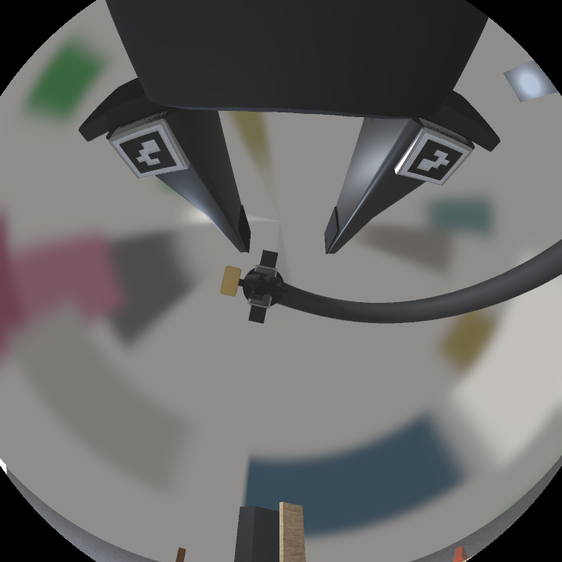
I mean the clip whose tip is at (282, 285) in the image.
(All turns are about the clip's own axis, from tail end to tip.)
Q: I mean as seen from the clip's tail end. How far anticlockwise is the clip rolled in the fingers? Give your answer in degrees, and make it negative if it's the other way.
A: 27

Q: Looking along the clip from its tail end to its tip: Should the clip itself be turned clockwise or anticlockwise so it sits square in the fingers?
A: clockwise

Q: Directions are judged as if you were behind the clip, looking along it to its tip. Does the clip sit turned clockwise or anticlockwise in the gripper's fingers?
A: anticlockwise

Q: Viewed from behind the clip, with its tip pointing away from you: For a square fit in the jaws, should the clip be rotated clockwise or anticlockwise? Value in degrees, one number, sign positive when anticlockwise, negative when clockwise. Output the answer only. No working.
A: -27
